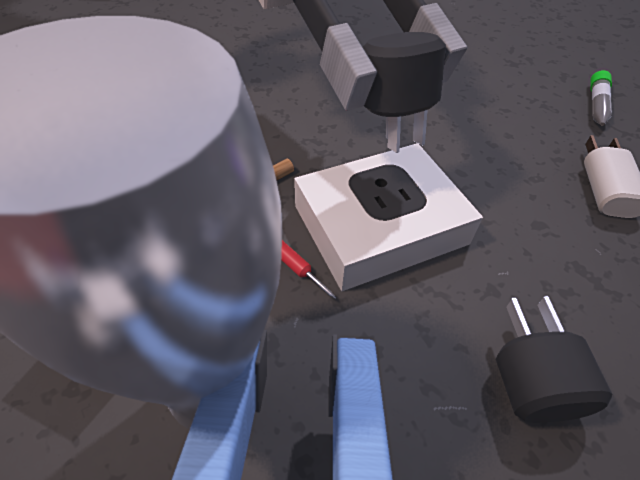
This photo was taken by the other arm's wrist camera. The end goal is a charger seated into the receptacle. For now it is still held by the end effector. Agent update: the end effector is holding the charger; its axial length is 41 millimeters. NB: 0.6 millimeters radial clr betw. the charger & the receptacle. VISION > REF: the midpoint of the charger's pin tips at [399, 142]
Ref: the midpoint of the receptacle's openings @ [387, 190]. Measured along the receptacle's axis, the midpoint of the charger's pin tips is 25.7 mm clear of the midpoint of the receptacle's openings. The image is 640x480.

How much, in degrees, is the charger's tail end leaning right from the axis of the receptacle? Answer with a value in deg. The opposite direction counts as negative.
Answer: -9
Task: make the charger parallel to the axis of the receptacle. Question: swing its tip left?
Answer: yes
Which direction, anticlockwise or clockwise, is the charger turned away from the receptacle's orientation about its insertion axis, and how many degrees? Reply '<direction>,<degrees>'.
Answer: anticlockwise,4
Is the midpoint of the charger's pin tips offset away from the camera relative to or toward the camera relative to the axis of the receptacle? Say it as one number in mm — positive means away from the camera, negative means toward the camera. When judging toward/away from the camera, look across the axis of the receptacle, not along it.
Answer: +3.6
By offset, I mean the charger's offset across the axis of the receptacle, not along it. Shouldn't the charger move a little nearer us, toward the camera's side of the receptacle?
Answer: Yes
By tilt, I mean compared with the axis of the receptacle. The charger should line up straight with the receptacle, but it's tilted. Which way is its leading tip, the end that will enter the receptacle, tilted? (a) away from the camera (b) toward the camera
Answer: b
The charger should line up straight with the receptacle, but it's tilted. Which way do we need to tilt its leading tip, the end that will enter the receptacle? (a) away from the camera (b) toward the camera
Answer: a
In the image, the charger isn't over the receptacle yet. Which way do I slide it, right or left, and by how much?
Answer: Left, 0.9 mm
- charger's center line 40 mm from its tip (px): [403, 41]
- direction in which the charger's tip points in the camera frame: [0.07, 0.81, 0.59]
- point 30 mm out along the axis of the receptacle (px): [397, 139]
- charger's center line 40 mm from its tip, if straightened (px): [417, 52]
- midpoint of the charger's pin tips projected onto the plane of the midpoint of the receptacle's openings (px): [390, 186]
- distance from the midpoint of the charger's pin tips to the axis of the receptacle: 3.7 mm
